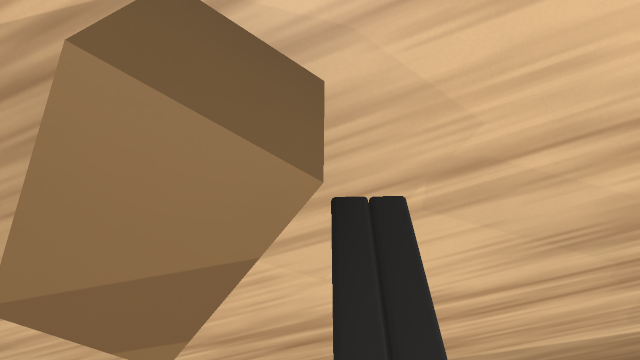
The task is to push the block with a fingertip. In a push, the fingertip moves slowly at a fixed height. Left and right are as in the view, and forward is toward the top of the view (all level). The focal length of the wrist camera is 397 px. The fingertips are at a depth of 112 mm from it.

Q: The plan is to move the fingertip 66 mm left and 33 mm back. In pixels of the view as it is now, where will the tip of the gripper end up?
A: [160, 300]

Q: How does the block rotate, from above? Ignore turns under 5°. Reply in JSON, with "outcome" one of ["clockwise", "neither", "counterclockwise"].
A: {"outcome": "clockwise"}
